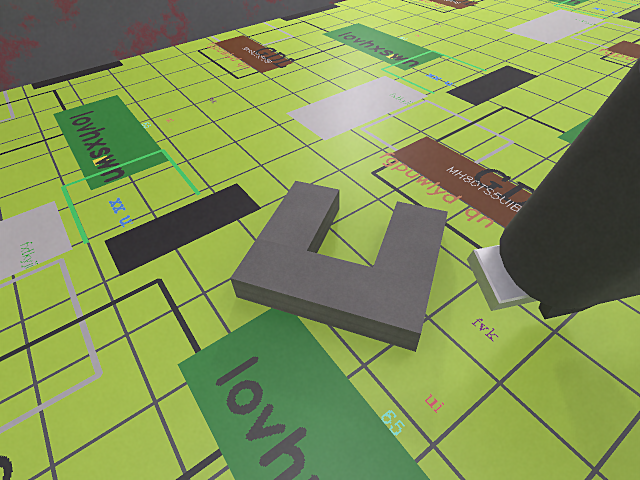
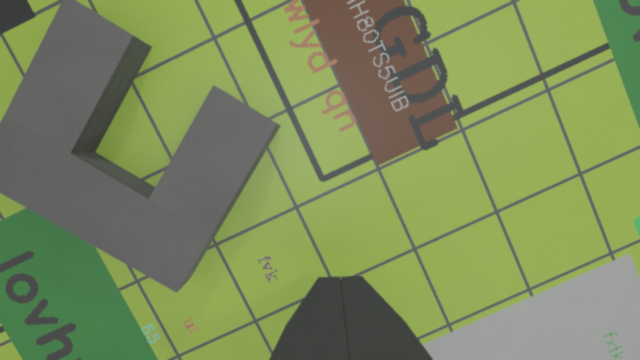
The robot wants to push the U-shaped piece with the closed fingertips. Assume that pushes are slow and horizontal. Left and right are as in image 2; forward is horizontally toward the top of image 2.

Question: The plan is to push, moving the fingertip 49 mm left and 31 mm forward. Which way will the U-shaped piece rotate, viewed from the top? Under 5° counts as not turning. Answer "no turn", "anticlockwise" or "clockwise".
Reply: no turn
